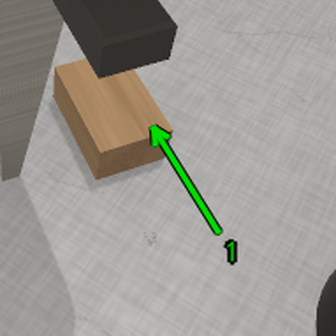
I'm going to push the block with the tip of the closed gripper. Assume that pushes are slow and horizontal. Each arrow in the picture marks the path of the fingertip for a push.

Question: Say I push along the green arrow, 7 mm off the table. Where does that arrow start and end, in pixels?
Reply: From (218, 231) to (153, 128)

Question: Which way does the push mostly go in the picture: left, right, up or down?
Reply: up

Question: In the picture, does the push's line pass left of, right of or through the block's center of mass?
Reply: Right of it

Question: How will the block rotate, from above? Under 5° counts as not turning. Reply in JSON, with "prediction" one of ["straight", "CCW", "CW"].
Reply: {"prediction": "CCW"}
